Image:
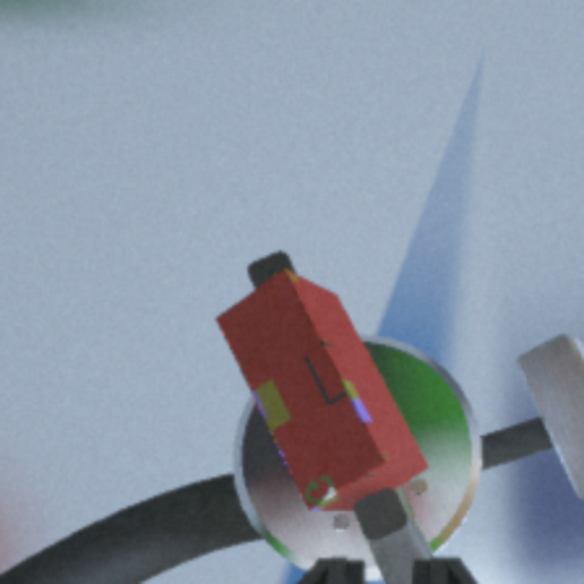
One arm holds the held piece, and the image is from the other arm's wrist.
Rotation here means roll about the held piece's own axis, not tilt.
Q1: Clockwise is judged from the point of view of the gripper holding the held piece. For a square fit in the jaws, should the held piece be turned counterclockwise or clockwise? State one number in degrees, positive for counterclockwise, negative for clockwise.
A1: 4.2

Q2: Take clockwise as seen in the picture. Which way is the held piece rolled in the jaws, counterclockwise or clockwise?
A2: Counterclockwise

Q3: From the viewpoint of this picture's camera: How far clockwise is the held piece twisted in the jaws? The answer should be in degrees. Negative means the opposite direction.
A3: -4.2

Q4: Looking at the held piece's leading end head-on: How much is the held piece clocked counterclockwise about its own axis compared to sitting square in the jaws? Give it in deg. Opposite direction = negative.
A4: 4.2
